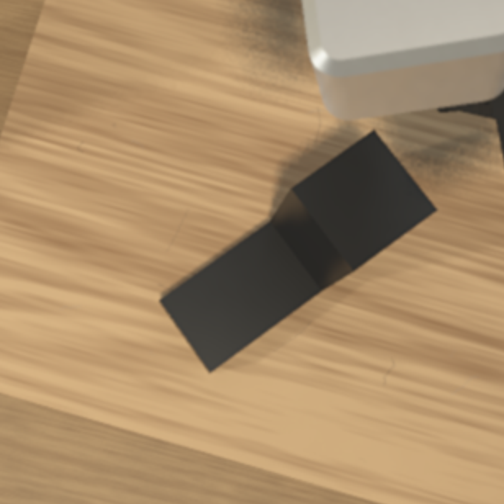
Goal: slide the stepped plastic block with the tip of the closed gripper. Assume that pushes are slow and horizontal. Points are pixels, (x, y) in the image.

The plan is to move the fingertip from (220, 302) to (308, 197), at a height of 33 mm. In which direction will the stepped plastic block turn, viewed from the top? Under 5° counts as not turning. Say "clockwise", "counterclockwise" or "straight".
clockwise
